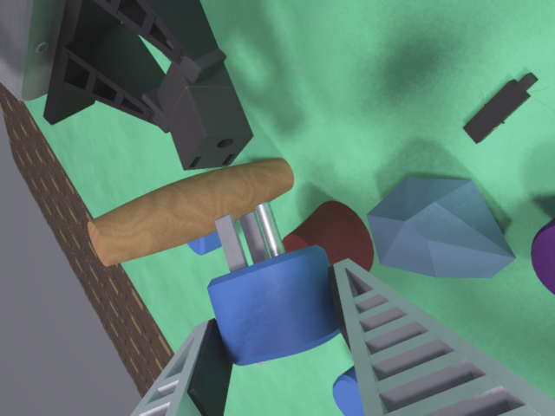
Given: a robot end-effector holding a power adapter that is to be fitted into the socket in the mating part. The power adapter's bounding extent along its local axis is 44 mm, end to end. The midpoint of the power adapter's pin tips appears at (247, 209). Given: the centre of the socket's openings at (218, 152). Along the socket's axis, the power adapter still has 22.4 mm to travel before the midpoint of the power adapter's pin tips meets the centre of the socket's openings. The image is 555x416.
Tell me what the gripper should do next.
Tilt the power adapter's rear end 3.1 degrees to the right and 9.3 degrees toward the viewer, pivoting on its tip. Roll it 21.6 degrees anticlockwise, as seen from its rear end. Move the power adapter 2.3 mm to the left and 0.9 mm away from the viewer. Then slide it straight in.
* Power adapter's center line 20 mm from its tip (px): (266, 270)
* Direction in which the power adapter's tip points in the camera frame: [-0.31, -0.94, 0.13]
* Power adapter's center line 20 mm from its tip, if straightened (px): (269, 268)
